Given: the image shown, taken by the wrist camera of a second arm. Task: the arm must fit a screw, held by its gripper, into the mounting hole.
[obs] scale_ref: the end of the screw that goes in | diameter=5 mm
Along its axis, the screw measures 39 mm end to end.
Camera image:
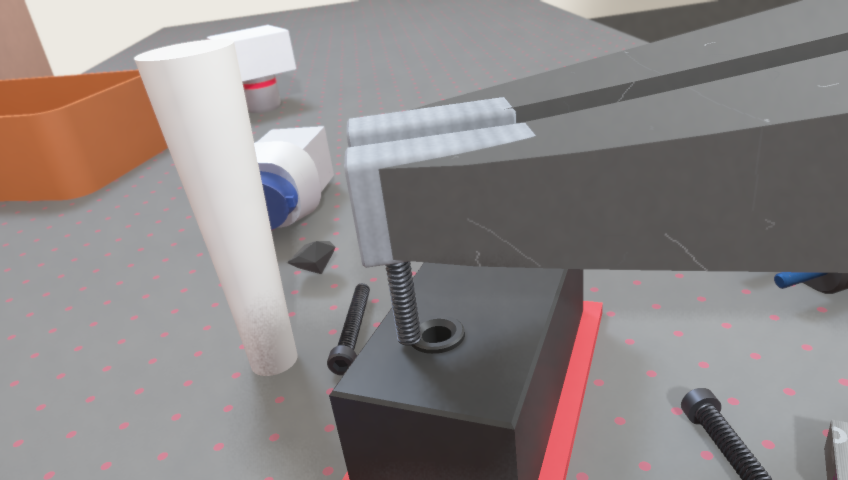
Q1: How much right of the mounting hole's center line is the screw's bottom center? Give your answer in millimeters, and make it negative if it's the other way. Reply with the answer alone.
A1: -5.6

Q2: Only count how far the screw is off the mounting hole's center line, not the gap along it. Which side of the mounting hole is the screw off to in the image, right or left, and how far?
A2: Left, 5.6 mm

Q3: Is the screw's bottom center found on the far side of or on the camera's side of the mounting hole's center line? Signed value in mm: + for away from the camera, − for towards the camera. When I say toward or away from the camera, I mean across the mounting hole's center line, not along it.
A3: -1.7

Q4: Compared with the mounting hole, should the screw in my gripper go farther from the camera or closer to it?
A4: It should go farther from the camera.
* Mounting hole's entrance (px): (436, 330)
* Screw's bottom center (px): (409, 338)
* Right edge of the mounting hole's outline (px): (451, 328)
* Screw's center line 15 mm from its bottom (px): (399, 275)
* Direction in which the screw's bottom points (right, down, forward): [0.12, 0.88, 0.46]
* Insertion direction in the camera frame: [0.12, 0.88, 0.46]

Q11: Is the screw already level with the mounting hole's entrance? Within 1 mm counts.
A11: Yes
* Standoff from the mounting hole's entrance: 0.1 mm
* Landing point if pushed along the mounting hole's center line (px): (409, 339)
